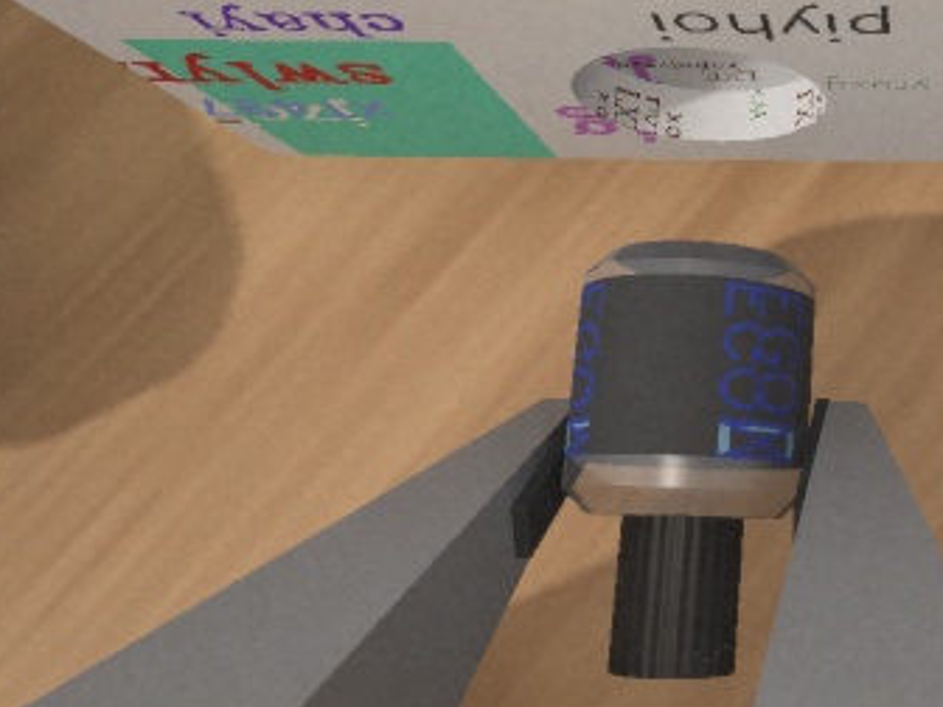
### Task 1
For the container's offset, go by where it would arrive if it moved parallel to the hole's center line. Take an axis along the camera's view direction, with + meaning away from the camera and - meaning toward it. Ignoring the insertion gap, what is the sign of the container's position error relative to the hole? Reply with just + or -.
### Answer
+
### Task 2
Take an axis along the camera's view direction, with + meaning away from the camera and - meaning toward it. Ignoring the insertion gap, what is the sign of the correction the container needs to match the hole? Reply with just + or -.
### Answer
-
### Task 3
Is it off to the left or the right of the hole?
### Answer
right
